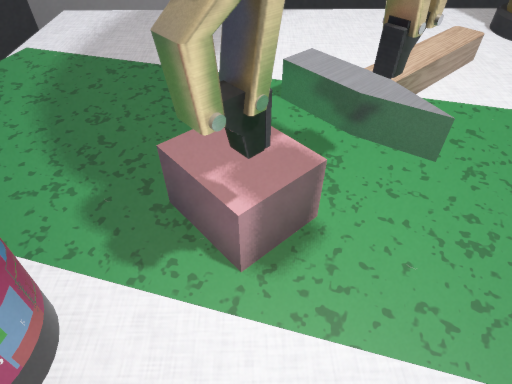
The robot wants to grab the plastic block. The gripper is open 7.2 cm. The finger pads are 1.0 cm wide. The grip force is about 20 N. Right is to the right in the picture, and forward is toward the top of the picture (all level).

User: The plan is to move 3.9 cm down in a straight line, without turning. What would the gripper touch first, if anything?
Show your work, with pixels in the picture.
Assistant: Path of the gripper's tip: [328, 104] to [316, 179]
Height above the table: 6.6 cm to 2.8 cm
After 3.0 cm, a finger hits the plastic block at [259, 203].
Answer: The plastic block
